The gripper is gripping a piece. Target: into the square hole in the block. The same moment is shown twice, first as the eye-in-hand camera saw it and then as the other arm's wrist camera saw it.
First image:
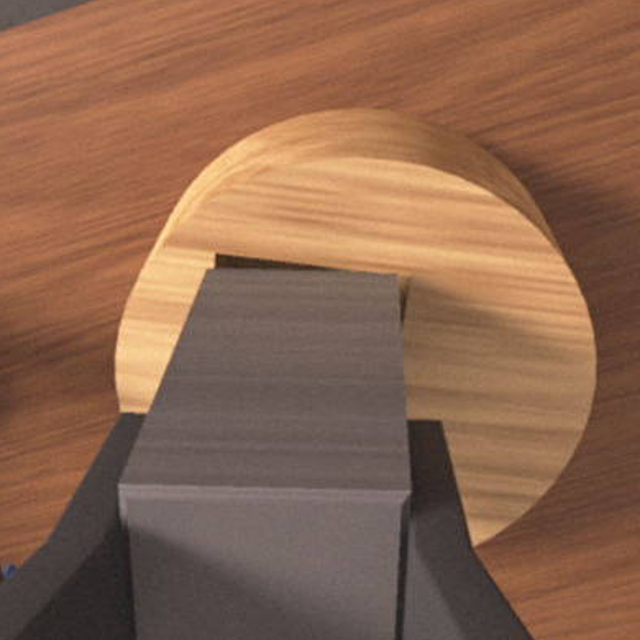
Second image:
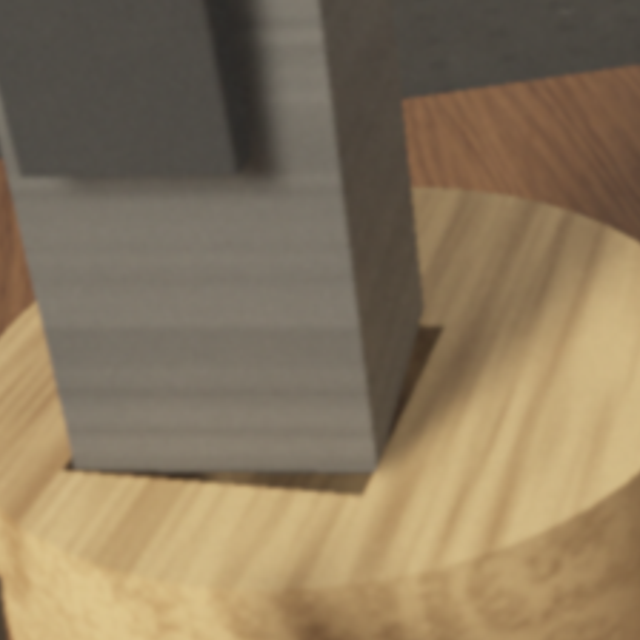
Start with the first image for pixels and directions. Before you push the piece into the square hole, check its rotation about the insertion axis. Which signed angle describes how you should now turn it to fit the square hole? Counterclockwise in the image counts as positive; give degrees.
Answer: -6°

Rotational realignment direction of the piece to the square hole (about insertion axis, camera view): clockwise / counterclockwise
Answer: clockwise

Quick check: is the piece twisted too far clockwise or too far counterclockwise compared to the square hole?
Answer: counterclockwise
